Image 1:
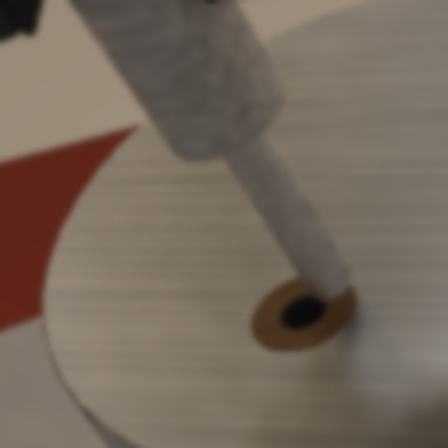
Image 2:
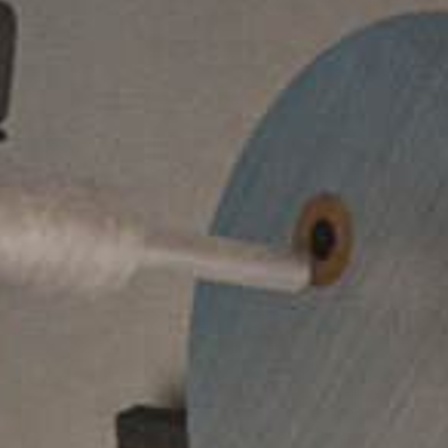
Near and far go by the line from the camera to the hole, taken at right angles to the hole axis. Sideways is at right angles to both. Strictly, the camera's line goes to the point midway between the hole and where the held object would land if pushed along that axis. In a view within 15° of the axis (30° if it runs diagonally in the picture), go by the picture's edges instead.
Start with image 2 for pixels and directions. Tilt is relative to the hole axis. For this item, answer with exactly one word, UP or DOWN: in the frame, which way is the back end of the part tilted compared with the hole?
UP

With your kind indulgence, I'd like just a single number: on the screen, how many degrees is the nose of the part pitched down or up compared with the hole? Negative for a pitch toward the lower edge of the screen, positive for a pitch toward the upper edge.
-7°

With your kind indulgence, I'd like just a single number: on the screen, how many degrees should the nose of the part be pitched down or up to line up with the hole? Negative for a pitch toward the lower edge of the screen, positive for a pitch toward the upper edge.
+7°

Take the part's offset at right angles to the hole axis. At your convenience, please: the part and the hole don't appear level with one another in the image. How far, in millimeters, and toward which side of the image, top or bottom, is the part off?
Toward the bottom, 3 mm

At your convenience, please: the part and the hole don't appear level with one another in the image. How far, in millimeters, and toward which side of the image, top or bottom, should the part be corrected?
Toward the top, 3 mm

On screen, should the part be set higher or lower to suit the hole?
higher
